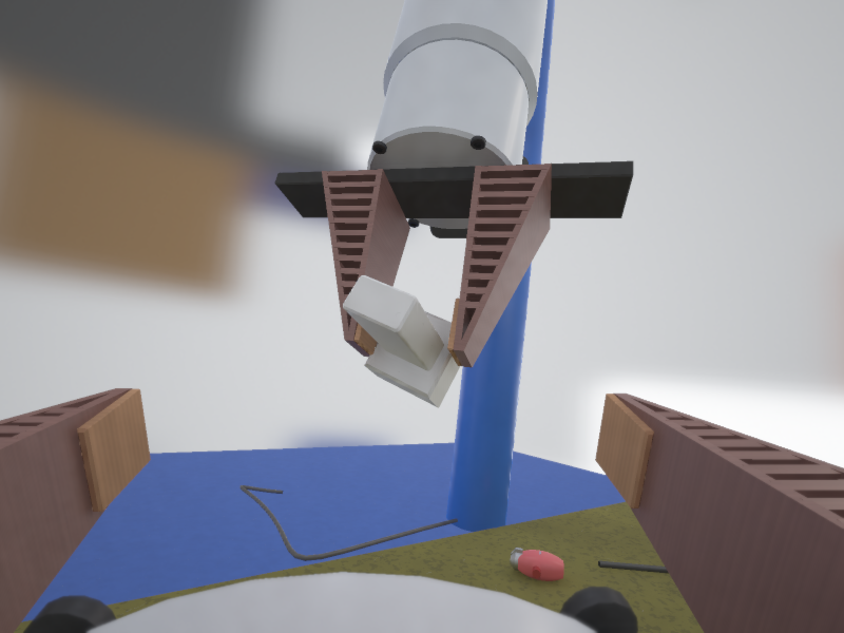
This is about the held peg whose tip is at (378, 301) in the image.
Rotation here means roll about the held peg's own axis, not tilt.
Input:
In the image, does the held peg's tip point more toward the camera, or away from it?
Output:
toward
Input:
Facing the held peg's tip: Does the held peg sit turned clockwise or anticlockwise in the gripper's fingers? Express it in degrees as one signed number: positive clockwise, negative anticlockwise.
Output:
19
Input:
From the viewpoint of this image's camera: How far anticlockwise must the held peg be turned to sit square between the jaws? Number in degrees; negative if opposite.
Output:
19
